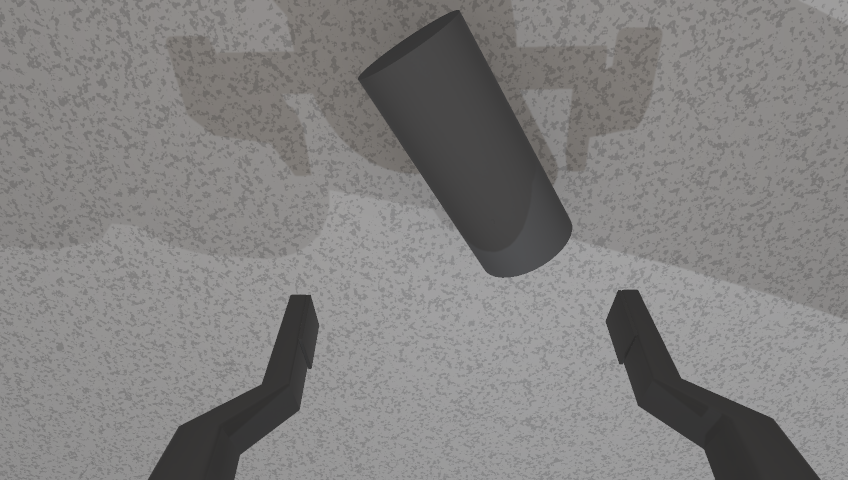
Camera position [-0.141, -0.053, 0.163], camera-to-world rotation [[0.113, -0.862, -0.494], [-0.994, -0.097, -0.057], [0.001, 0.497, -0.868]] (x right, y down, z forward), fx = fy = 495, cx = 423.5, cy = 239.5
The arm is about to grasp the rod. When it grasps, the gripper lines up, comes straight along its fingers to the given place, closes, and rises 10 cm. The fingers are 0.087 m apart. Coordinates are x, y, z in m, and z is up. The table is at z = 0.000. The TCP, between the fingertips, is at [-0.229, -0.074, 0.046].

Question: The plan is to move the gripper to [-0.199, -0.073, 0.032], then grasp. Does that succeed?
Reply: No

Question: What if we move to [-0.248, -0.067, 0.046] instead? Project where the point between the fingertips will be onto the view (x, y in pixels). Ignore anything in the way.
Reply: [430, 354]

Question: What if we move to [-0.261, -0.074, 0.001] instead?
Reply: [443, 301]

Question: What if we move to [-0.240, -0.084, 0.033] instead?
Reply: [484, 312]

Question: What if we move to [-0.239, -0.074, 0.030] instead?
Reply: [455, 301]

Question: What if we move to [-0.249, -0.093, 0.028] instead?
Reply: [504, 326]

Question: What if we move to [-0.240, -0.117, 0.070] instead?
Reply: [619, 407]
